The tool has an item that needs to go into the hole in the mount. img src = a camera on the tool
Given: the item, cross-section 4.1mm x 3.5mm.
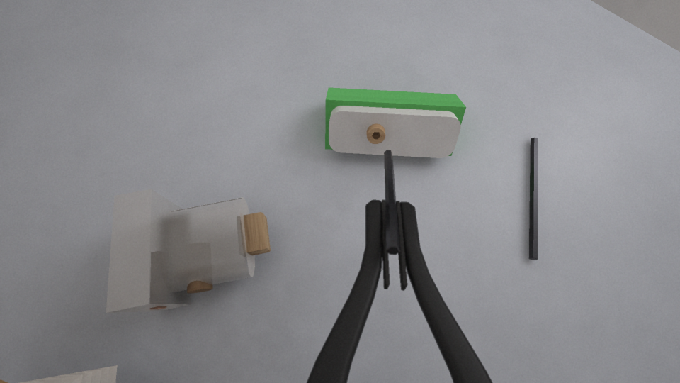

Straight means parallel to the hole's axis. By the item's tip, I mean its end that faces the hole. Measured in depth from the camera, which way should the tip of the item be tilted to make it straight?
Toward the camera

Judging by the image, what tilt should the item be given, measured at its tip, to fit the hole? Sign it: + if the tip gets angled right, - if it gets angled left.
-3°

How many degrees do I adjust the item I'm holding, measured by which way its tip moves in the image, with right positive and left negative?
-3°

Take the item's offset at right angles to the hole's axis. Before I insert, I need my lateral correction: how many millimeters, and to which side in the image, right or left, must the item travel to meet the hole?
5 mm, left

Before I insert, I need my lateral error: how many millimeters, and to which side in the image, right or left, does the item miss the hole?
5 mm, right

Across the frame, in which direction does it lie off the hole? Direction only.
right

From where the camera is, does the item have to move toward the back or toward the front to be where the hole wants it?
front
